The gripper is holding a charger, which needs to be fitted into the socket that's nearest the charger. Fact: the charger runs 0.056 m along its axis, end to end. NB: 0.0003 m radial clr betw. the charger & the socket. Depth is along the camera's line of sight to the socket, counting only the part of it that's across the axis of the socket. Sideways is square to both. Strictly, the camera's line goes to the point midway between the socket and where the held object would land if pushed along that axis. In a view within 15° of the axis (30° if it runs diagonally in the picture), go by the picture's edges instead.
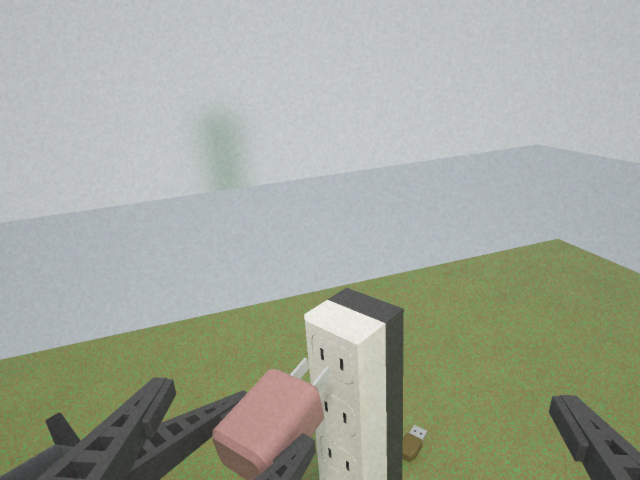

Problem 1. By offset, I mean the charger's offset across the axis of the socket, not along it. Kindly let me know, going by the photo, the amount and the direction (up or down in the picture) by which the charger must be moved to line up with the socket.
Down, 1.3 mm

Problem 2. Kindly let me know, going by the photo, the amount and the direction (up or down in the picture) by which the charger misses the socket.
Up, 1.3 mm

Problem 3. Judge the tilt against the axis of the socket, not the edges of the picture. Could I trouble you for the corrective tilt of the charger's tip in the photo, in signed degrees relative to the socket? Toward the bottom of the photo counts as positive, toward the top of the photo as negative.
+11°
